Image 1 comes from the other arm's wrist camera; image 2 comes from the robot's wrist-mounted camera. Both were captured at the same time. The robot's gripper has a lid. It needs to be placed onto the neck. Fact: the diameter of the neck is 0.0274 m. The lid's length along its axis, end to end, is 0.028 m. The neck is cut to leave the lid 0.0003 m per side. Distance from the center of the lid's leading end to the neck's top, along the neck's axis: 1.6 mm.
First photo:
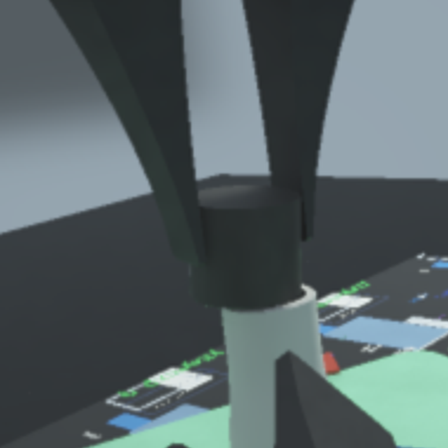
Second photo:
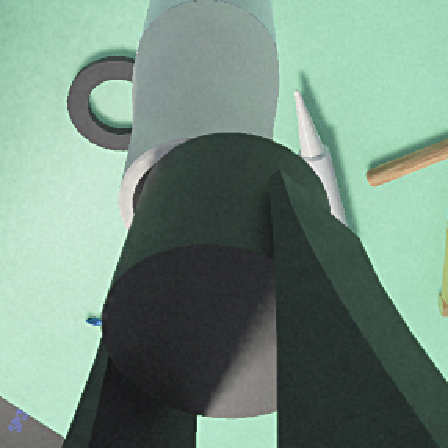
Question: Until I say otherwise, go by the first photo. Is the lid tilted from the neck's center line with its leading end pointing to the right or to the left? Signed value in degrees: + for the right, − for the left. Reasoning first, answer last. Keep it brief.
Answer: Leading end at [246, 292]
20 mm back along its center line: [243, 224]
If it were straight, that would be at [238, 224]
The difference has a component of 5.9 px to the right
At about 3.53 px/mm, that's 5.9 / 3.53 = 1.7 mm
Its back end leans asin(1.7 / 20) = 5° that way, so its leading end points to the left
Answer: -5
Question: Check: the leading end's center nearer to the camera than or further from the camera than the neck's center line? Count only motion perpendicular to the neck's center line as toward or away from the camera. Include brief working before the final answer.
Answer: The first photo: leading end at [246, 292], neck at [267, 296]
The second photo: leading end at [234, 212], neck at [197, 206]
Let g be the gap along the axis, d the offset away from the first photo's camera, and s the offset to the right in the first photo
s ≈ -6.0 mm
In the first photo it looks 2.1 mm out along the axis: 0.96 g + 0.27 d = 2.1
In the second photo it looks 0.6 mm out along the axis: 0.6 g + 0.74 d + 0.3 s = 0.6
Solving: g = 1.7 mm, d = 1.9 mm
Answer: Further
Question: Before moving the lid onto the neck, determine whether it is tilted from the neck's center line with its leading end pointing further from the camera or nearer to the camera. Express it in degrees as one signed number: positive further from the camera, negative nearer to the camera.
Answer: 2
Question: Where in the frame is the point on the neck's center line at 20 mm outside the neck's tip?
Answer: [259, 229]
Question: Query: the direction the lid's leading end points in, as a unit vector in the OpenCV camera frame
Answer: [0.03, 0.97, 0.23]
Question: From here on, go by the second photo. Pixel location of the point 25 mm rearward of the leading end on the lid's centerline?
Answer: [219, 320]
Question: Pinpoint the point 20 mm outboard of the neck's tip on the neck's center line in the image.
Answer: [192, 289]
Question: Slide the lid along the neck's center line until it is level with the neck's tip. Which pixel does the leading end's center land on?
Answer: [234, 207]
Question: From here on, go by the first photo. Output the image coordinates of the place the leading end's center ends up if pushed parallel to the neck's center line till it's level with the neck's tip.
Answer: [246, 297]
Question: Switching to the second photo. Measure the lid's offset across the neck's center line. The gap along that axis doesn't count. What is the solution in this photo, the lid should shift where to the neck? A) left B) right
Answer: A
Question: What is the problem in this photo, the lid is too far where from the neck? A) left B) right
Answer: B
